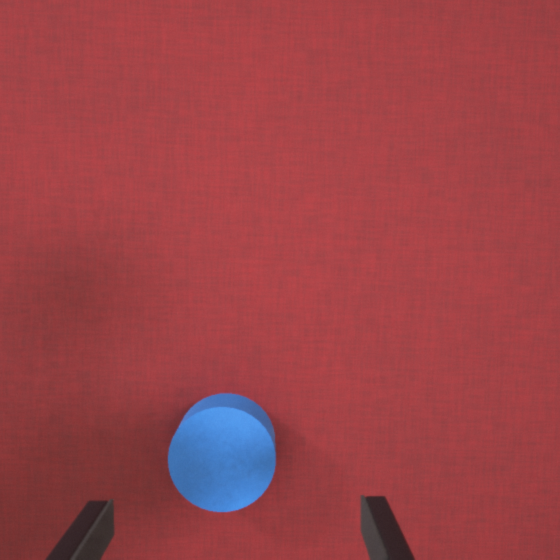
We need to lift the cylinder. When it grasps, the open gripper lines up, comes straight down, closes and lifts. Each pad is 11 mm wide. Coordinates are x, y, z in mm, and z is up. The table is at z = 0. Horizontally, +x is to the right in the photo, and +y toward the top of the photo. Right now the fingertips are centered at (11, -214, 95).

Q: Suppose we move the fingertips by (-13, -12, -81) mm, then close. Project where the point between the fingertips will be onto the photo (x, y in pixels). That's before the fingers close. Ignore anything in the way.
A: (222, 442)

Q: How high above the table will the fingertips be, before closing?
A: 14 mm

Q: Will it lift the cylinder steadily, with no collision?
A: Yes
